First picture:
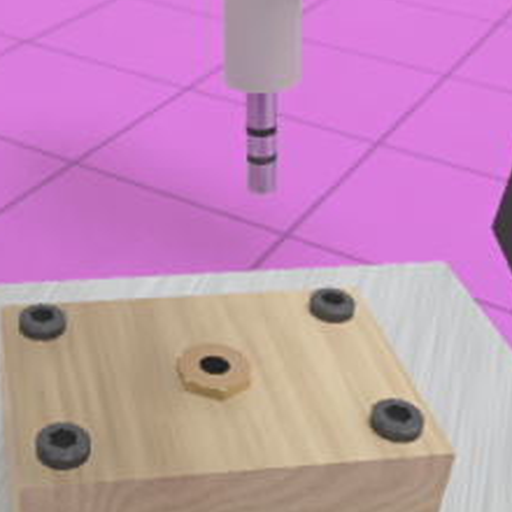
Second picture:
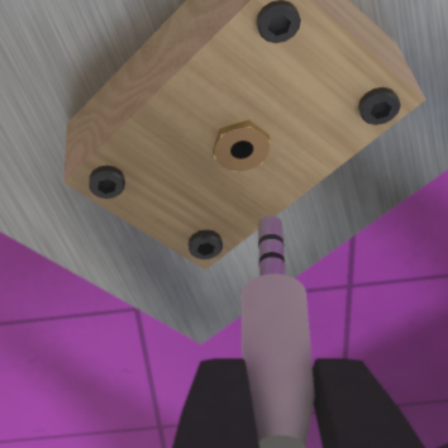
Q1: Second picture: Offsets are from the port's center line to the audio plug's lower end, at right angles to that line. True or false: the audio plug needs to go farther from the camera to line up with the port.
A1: True
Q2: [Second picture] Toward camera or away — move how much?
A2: 4.7 mm away from the camera.
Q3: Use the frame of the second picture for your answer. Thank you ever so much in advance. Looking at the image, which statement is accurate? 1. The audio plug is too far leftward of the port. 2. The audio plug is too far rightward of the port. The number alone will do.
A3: 2
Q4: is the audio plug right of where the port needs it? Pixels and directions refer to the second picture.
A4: yes
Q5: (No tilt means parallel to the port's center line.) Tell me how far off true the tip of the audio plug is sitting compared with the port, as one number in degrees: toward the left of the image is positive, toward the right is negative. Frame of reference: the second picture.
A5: -7°
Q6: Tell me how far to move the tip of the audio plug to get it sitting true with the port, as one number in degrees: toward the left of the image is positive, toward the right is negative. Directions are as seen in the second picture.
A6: 7°
